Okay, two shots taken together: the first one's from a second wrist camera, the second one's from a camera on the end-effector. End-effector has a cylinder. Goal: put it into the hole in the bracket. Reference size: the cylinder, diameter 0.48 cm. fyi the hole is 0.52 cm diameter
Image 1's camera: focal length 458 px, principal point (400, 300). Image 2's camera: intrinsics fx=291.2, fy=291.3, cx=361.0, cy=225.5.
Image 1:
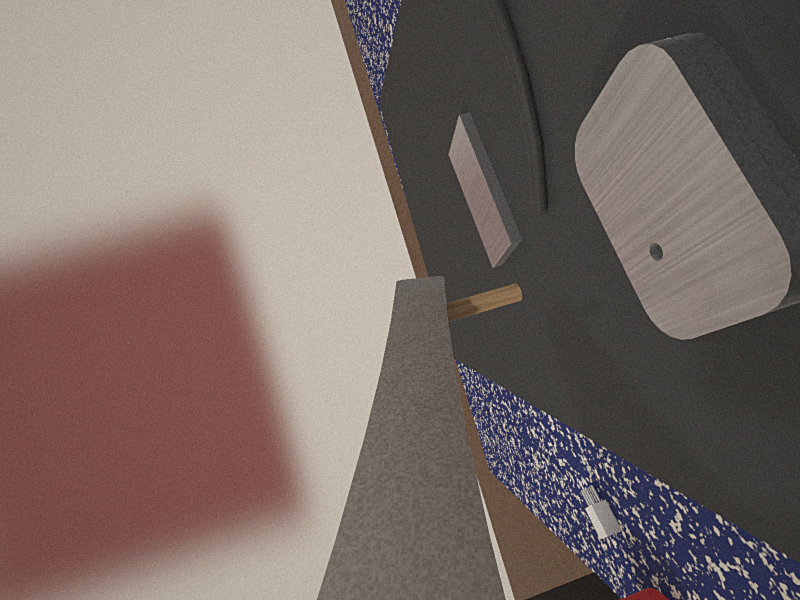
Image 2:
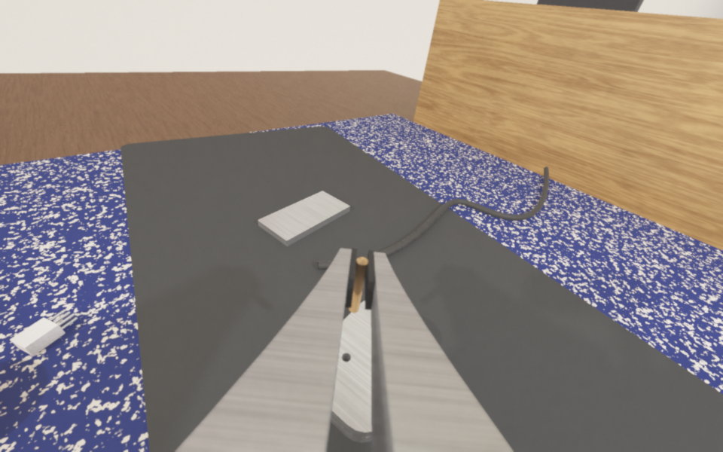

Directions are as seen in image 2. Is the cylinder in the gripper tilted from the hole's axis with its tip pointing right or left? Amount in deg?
0.8° left

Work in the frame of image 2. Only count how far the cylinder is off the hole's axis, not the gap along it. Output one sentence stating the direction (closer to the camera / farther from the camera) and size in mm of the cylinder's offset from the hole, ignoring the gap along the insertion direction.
The cylinder is 0.8 mm farther from the camera.

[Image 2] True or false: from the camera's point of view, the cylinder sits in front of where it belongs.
False

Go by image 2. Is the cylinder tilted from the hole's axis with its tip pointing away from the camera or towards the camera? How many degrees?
0.0°
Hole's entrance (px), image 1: (656, 252)
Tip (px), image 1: (517, 292)
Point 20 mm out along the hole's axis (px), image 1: (591, 271)
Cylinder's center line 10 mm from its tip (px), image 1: (482, 302)
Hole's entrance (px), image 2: (346, 357)
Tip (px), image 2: (353, 308)
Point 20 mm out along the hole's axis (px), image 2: (349, 336)
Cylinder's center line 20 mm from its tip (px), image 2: (359, 279)
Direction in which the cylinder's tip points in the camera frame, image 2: [-0.13, 0.80, 0.59]
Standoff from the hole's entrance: 41.2 mm
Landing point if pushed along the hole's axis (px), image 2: (346, 355)
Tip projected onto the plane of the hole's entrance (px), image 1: (653, 250)
